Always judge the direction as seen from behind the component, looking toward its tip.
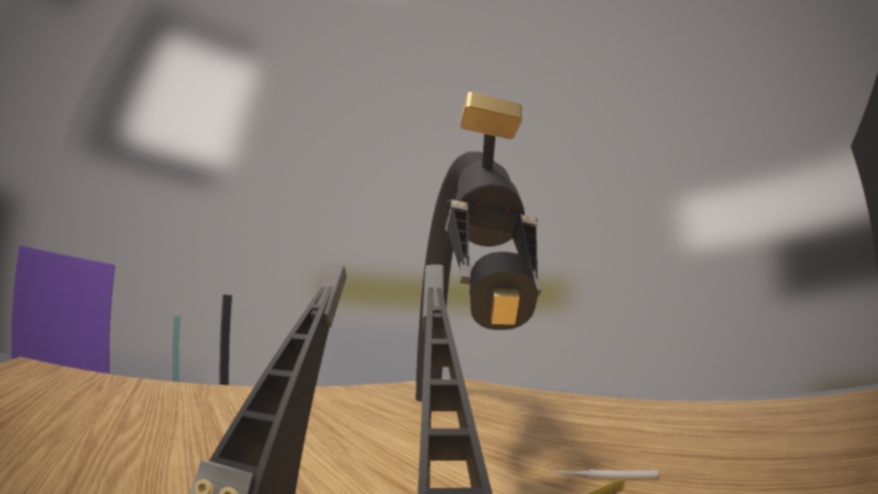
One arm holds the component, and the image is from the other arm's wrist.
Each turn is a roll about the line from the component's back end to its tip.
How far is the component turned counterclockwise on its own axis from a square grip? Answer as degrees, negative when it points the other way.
-11.7
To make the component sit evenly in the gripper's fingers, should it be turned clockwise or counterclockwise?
Counterclockwise
